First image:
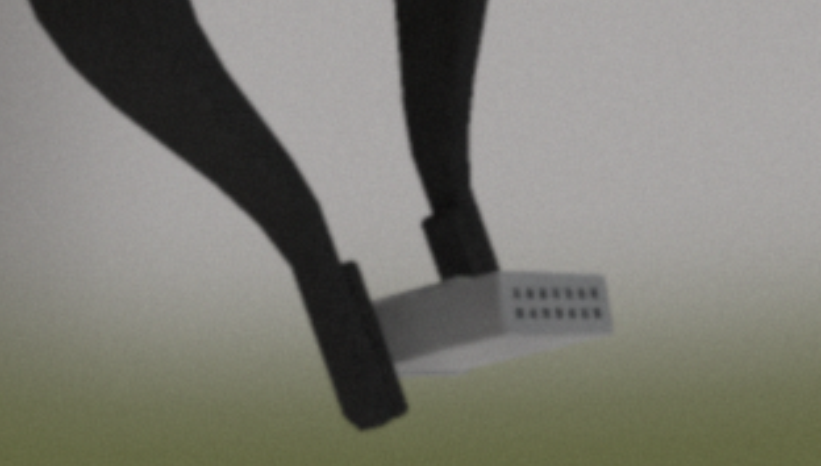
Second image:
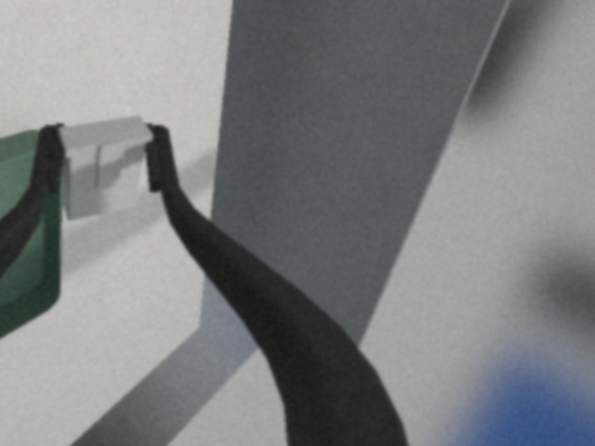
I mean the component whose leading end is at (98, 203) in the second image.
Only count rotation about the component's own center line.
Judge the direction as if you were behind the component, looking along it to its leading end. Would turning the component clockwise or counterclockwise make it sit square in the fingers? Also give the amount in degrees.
clockwise, 18°

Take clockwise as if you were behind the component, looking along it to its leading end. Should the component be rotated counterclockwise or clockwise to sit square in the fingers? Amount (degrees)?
clockwise, 18°
